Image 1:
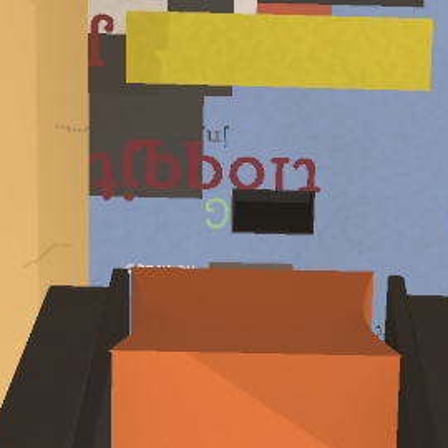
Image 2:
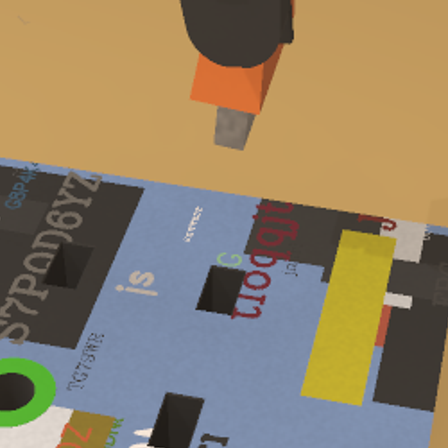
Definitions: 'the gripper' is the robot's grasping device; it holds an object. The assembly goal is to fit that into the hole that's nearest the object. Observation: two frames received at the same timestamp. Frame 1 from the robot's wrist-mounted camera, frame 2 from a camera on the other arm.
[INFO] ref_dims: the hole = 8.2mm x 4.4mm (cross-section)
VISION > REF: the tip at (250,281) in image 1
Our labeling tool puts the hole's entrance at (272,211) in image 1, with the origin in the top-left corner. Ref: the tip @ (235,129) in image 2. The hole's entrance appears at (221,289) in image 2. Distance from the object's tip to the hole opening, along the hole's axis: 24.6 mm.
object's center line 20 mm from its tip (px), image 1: (252,347)
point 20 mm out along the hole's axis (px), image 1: (272,276)
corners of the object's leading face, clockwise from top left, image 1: (209,260), (292,262), (291,301), (208,299)
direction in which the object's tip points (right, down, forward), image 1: [-0.01, -0.17, 0.99]
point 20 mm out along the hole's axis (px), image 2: (222,169)
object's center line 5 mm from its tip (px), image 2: (239,95)
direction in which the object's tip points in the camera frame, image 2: [-0.11, 0.68, 0.72]
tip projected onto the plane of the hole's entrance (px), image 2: (233,280)
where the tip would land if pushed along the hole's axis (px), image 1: (253,201)
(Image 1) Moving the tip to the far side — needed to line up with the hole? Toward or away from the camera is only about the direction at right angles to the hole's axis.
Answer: yes
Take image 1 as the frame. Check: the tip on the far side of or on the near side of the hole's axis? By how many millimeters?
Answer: 1 mm to the near side
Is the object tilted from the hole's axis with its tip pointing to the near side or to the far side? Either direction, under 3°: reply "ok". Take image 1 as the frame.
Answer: far side
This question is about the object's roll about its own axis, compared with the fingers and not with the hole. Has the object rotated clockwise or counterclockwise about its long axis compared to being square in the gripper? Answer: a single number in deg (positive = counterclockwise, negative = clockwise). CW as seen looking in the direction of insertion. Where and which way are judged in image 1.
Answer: 0
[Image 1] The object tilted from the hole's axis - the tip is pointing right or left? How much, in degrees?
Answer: 1° left
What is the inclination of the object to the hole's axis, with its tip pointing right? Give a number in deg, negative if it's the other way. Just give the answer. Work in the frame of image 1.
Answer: -1
